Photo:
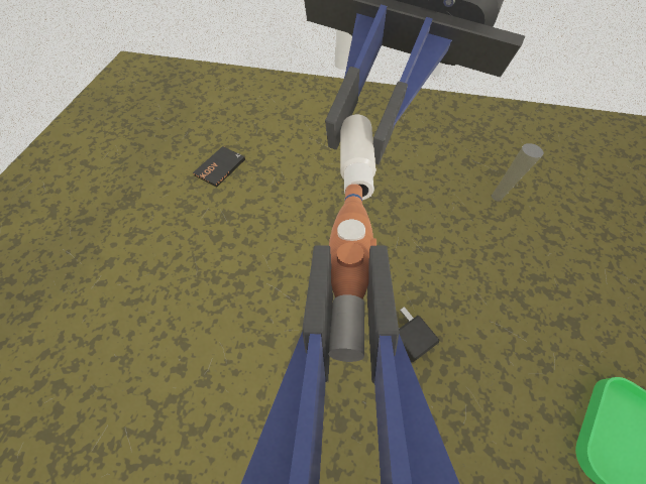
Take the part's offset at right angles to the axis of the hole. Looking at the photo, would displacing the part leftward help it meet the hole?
No
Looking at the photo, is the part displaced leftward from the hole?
Yes
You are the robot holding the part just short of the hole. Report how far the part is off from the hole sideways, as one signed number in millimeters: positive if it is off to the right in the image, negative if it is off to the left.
-2.0 mm
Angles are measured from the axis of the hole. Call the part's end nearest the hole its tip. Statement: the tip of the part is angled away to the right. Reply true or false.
true
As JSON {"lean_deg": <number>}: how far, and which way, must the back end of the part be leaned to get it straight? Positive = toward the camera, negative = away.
{"lean_deg": -5}
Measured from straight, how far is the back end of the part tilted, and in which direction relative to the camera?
5°, toward the camera
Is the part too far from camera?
No
